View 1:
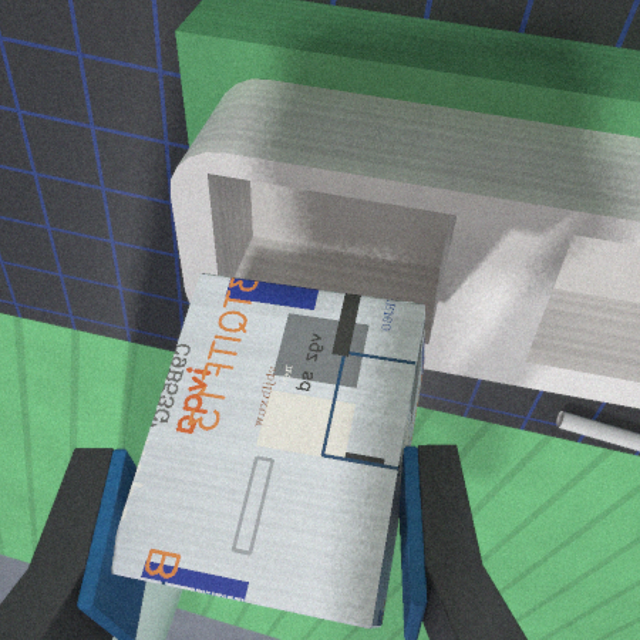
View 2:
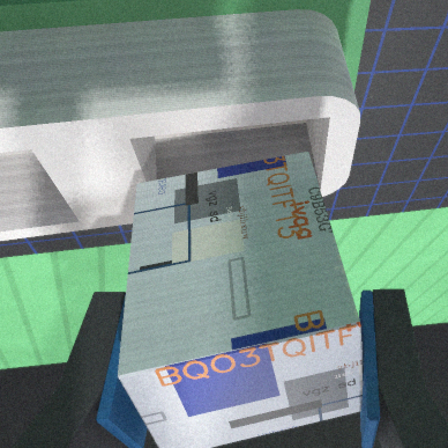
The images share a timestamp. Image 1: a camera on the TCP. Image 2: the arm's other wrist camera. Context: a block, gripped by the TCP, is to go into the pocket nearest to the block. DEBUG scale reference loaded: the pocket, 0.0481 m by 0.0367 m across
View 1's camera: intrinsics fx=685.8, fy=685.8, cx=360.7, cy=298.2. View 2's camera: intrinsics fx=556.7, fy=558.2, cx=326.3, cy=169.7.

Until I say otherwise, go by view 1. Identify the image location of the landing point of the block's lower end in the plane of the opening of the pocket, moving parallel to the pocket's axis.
[335, 273]
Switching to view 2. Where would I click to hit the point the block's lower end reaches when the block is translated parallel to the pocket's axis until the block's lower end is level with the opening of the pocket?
[229, 165]
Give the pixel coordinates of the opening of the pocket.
[237, 167]
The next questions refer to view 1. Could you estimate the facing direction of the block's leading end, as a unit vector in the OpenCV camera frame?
[0.19, -0.89, 0.41]
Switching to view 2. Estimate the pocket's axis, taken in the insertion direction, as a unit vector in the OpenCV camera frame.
[-0.19, -0.84, 0.51]
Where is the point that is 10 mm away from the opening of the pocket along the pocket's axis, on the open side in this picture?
[241, 200]
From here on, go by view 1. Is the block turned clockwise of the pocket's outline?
No.
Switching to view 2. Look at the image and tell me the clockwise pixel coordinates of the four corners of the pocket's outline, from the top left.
[129, 138], [330, 117], [320, 190], [157, 211]
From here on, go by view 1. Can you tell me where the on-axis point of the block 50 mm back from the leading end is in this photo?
[257, 594]
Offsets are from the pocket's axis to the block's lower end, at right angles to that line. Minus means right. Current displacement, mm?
-2 mm
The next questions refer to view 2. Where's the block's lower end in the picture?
[235, 211]
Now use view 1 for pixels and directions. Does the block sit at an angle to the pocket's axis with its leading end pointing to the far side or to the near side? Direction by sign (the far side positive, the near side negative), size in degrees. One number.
-20
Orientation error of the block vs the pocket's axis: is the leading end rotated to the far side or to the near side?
Near side
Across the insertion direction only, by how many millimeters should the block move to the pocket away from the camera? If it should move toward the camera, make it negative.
-1 mm
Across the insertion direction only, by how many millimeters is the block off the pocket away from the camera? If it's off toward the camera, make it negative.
+1 mm
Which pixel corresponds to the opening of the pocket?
[326, 265]
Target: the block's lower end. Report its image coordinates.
[321, 320]
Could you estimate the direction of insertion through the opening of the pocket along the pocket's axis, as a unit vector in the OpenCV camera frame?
[0.17, -0.69, 0.70]
